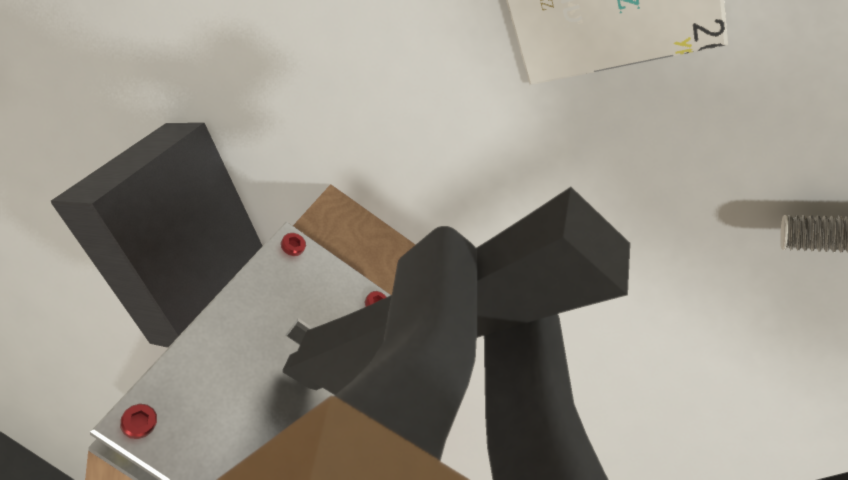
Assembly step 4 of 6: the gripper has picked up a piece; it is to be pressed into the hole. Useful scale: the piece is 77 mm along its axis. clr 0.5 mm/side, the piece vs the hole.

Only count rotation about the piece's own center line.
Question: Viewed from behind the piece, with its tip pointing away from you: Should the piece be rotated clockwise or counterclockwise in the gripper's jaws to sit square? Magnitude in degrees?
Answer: 0 degrees
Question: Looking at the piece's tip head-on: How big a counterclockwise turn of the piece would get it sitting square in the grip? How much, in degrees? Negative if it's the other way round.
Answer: 0
